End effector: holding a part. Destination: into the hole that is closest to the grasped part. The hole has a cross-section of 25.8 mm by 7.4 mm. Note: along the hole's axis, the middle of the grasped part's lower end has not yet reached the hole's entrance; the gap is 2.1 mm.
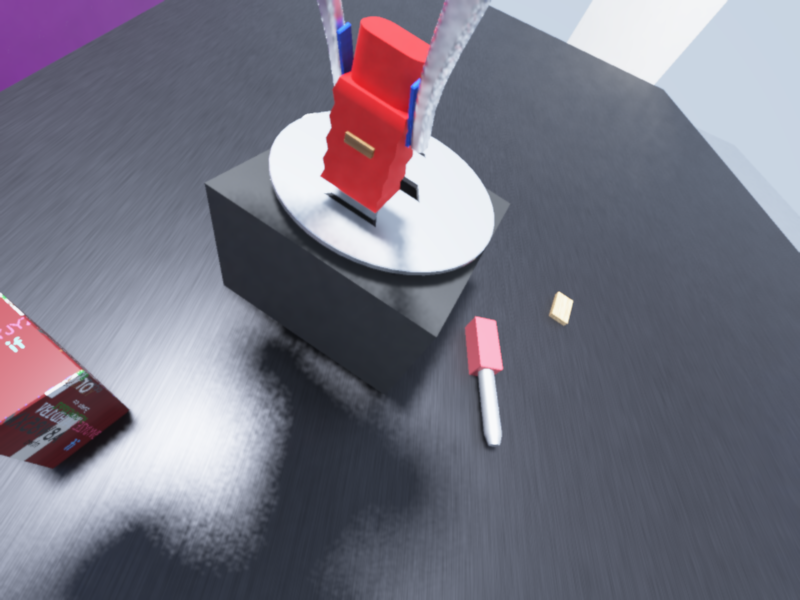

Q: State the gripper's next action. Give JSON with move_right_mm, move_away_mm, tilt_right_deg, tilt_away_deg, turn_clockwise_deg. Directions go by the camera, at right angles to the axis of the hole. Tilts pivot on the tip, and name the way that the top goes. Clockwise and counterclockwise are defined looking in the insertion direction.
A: {"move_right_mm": 0.0, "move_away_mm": 0.0, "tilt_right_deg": 0, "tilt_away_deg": 0, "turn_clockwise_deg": 0}
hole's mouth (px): [355, 205]
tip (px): [356, 202]
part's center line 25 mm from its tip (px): [369, 154]
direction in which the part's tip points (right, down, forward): [-0.31, 0.53, 0.79]
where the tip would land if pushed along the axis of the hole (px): [355, 205]
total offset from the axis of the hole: 0.0 mm
